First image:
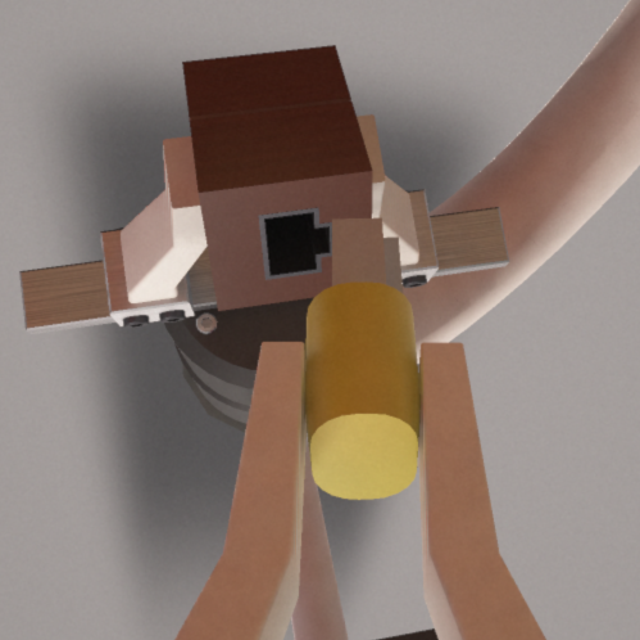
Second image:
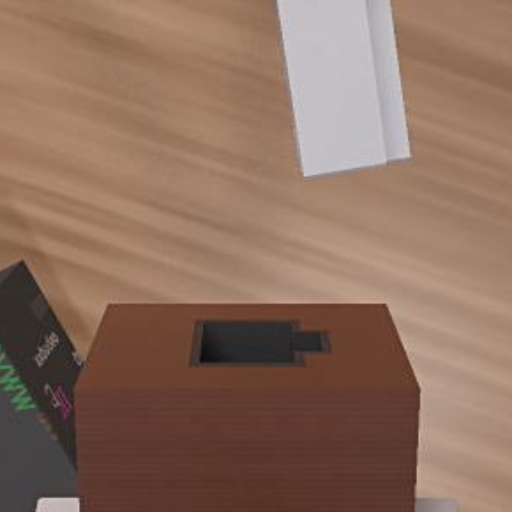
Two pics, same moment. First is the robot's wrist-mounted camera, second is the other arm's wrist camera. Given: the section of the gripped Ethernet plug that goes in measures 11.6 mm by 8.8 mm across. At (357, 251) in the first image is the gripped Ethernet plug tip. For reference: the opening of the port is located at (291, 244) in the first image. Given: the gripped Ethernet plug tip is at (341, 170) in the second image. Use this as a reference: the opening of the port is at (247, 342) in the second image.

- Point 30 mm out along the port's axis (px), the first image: (324, 408)
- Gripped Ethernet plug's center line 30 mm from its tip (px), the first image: (363, 421)
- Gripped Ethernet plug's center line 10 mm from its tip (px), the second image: (323, 45)
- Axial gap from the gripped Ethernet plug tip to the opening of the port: 12.1 mm
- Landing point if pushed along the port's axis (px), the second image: (338, 312)
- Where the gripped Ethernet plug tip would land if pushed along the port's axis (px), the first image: (341, 191)
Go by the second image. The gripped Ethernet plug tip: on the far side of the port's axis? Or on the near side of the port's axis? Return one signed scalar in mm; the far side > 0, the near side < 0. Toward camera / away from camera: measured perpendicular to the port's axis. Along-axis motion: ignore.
9.7
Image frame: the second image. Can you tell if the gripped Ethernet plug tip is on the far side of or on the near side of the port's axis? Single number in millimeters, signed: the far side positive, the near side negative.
9.7
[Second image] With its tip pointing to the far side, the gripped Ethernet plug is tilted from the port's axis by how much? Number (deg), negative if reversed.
-6
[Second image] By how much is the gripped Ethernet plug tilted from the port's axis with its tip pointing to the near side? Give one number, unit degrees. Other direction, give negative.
6
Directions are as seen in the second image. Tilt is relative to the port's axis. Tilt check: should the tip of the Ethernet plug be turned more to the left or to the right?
left
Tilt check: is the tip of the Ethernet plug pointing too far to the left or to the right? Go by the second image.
right
